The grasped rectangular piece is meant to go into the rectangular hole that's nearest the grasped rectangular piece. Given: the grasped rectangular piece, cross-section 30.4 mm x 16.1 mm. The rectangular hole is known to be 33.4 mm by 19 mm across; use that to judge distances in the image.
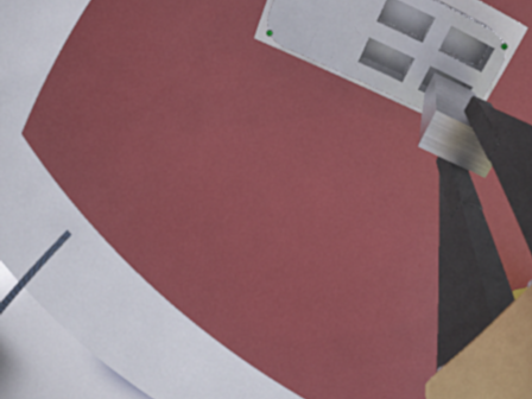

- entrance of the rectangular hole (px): (445, 88)
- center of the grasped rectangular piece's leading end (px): (449, 93)
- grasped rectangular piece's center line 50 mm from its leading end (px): (453, 109)
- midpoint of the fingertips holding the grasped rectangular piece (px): (463, 133)
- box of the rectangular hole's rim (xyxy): [417, 65, 473, 110]
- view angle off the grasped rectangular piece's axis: 11°
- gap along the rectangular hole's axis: 3 mm
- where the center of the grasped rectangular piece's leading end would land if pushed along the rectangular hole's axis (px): (449, 91)

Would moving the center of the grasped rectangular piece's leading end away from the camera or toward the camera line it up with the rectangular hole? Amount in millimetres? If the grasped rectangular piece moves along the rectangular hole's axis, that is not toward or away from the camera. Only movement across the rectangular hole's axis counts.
toward, 3 mm

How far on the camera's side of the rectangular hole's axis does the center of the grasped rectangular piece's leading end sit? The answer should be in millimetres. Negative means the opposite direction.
-3

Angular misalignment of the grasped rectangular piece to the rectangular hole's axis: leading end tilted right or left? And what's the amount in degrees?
0°

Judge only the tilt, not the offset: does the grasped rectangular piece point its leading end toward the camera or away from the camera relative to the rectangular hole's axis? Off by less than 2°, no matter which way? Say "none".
away
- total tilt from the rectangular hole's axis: 10°
